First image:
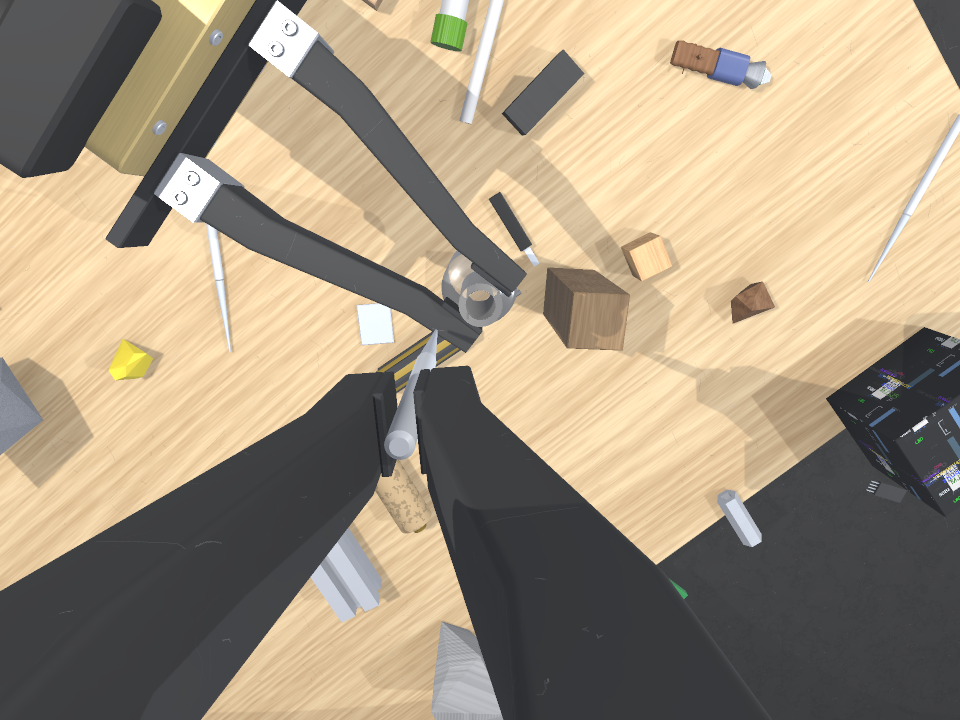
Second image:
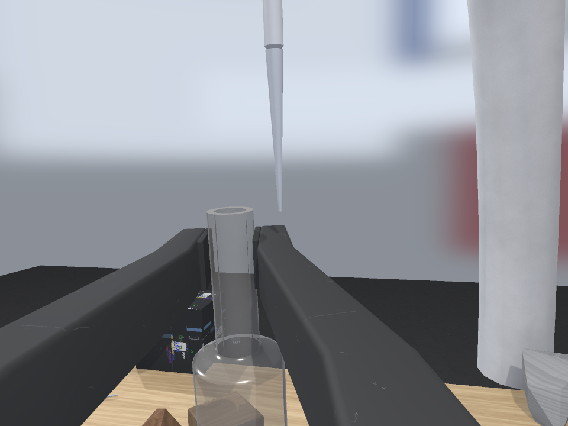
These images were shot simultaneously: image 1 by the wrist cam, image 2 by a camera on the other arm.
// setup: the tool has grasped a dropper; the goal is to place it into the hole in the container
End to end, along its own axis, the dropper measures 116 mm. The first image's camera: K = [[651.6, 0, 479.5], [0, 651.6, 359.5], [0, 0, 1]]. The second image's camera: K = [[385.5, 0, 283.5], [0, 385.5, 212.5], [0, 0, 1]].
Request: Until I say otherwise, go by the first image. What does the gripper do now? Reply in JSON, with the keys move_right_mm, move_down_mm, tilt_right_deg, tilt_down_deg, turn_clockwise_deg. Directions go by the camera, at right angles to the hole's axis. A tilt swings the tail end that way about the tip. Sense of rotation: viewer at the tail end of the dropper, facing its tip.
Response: {"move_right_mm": 15.6, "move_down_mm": -8.9, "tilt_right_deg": 0, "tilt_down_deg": 0, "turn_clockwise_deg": 0}
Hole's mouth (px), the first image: (480, 305)
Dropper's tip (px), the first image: (436, 330)
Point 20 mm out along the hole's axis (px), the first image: (481, 314)
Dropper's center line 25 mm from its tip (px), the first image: (431, 344)
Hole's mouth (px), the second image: (230, 210)
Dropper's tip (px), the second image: (280, 211)
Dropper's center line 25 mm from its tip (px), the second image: (277, 129)
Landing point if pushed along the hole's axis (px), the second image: (280, 212)
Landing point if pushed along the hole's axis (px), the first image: (436, 330)
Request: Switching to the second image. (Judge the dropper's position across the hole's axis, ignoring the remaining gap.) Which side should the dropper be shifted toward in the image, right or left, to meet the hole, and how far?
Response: Left, 16.1 mm
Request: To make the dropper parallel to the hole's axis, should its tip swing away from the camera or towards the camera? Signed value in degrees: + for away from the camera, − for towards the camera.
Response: 0
